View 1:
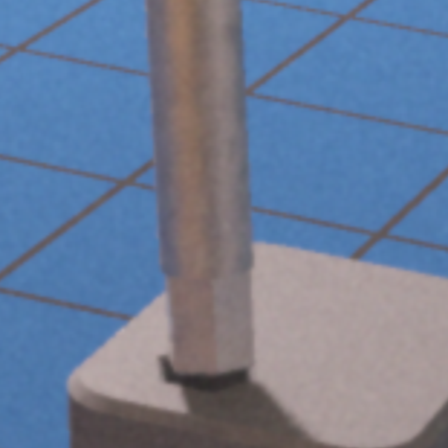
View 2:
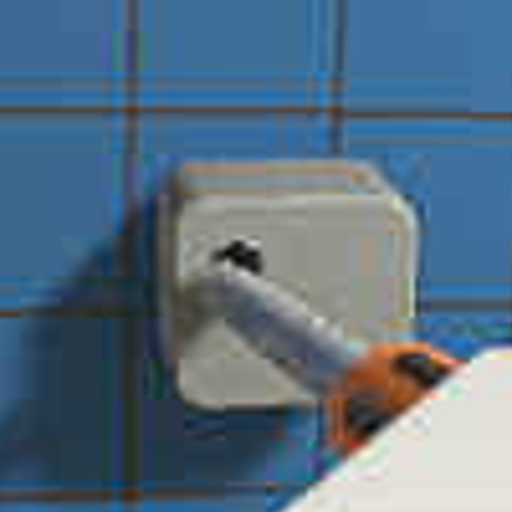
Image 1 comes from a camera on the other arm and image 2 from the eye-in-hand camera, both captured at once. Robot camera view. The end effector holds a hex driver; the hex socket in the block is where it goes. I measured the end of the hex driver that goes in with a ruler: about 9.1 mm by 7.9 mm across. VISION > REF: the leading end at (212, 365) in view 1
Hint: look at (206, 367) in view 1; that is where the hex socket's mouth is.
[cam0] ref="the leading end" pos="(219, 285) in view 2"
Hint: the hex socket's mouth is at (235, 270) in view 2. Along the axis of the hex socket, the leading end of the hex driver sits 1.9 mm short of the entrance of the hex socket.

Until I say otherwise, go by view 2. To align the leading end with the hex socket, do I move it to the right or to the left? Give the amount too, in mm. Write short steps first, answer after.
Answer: Leading end at (219, 285), hex socket at (235, 270)
Gap along the axis ≈ 1.9 mm
Pushed straight in, it lands at (218, 282)
Its miss has a component of 20.0 px to the left
Scale that way ≈ 5.96 px/mm
Offset = 20.0 / 5.96 = 3.4 mm
=> Right, 3.4 mm
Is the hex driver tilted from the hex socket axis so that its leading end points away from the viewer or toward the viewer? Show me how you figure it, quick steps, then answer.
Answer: Leading end at (219, 285)
50 mm back along its center line: (306, 348)
If it were straight, that would be at (260, 393)
The difference has a component of 22.7 px toward the viewer
At about 6.77 px/mm, that's 22.7 / 6.77 = 3.4 mm
Its rear end leans asin(3.4 / 50) = 4° that way, so its leading end points away from the viewer
=> Away
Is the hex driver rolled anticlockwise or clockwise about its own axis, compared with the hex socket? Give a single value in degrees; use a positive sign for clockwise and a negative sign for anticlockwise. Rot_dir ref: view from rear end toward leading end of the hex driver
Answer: -2
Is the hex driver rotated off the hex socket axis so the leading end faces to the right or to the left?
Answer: Left
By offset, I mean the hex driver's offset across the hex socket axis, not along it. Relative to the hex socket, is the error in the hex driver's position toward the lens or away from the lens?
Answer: Away from the lens
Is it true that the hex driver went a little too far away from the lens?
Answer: Yes
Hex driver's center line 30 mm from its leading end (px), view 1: (196, 62)
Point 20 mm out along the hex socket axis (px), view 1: (207, 180)
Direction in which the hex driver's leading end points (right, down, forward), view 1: [0.01, 0.96, 0.30]
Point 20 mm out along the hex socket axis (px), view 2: (250, 307)
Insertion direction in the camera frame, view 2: [-0.28, -0.34, 0.90]
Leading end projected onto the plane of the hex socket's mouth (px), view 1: (212, 383)
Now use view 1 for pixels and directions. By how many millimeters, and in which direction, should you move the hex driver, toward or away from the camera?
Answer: 3.4 mm away from the camera
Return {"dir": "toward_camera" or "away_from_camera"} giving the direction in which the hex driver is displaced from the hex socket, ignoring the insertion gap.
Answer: {"dir": "toward_camera"}
